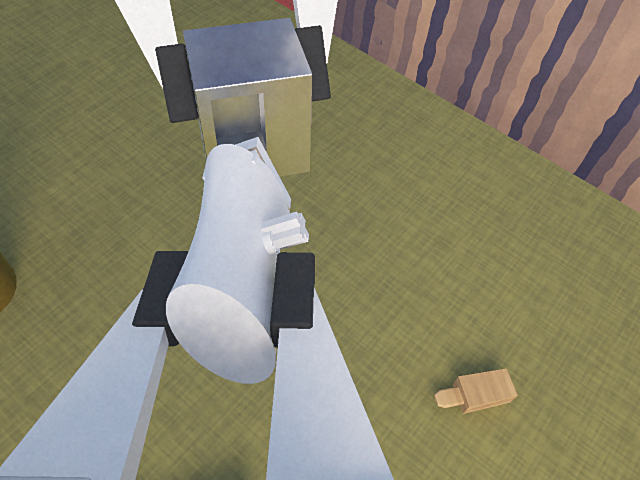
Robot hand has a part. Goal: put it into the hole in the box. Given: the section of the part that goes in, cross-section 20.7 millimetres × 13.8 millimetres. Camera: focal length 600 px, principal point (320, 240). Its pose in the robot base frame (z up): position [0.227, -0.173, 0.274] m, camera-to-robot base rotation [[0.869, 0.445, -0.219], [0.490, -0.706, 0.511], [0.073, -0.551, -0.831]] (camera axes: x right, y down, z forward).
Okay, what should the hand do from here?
Tilt the part's back end 14 degrees right and 13 degrees away from the camera, pivoting on its tip. Roll it 22 degrees clockwise, as seen from its back end. Shift the part 2.0 mm toward the camera. Then guide it straight in.
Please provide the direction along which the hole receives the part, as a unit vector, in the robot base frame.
[-0.69, 0.72, -0.08]
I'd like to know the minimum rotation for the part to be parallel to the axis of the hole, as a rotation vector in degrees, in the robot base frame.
[7, 8, 15]
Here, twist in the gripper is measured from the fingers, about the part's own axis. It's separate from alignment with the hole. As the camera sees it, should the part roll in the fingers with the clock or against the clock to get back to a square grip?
with the clock
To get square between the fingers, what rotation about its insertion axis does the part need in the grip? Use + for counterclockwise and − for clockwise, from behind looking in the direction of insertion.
-22°
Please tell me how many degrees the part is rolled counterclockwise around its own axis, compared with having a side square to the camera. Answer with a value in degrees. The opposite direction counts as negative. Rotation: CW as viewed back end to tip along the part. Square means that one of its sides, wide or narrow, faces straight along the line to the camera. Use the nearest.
34
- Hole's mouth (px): (240, 126)
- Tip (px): (251, 174)
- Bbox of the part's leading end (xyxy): [211, 136, 289, 209]
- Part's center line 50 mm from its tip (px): (226, 317)
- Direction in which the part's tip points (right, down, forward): [0.01, -0.66, 0.75]
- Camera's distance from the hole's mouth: 17.1 cm
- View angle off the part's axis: 36 degrees
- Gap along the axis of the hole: 16.9 mm
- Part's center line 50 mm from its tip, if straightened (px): (293, 338)
